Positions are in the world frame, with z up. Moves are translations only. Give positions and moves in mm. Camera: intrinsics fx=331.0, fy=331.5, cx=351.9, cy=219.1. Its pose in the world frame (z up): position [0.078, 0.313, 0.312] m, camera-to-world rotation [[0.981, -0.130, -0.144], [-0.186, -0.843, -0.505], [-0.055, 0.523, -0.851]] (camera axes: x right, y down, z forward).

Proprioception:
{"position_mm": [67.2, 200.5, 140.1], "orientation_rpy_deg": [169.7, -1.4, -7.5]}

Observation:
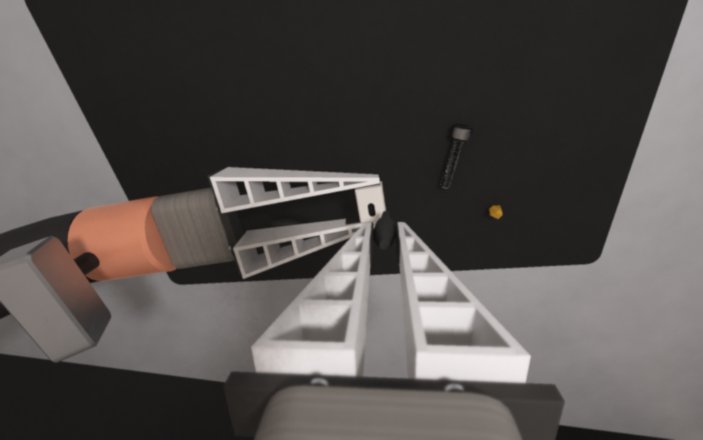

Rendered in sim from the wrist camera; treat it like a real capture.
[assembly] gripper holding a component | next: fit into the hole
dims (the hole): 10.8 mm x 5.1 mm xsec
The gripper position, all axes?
[67.2, 200.5, 140.1]
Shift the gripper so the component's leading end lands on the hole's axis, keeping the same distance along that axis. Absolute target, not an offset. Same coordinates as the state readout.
[57.1, 198.9, 140.4]
